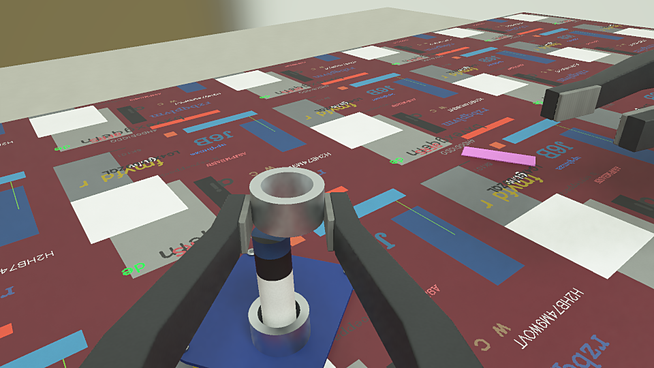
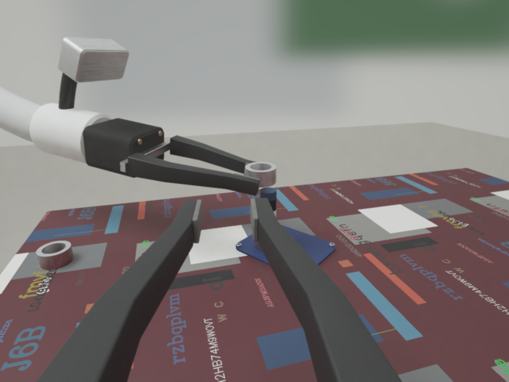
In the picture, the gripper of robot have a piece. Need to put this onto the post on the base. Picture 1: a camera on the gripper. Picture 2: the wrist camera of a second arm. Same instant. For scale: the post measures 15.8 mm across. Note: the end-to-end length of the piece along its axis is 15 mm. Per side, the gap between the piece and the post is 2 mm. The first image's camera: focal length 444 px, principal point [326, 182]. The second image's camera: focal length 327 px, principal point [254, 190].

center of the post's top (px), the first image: [270, 232]
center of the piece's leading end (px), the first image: [288, 216]
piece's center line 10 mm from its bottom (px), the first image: [287, 194]
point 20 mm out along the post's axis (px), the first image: [266, 190]
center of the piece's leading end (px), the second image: [260, 181]
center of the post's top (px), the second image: [268, 190]
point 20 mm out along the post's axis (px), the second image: [268, 170]
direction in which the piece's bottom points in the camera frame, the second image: [0.01, 0.92, 0.39]
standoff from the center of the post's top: 10.7 mm
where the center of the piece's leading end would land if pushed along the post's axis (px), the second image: [260, 192]
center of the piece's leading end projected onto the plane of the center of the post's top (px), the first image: [290, 238]

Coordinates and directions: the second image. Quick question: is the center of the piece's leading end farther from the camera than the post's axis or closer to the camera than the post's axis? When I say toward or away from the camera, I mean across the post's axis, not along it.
closer

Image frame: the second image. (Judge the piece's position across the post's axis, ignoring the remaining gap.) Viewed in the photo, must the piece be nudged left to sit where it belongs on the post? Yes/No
No

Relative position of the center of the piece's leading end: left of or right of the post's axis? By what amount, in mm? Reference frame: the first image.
right, 7.7 mm

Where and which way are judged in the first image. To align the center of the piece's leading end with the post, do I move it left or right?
left
